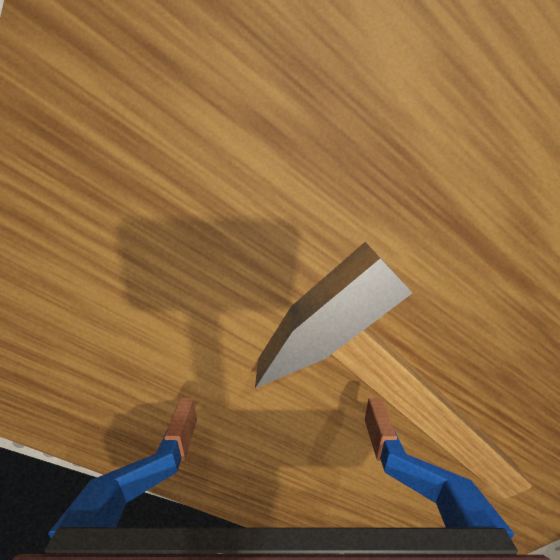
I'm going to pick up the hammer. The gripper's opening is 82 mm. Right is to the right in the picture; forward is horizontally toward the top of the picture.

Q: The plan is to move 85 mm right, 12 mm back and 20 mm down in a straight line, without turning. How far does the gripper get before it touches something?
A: About 22 mm
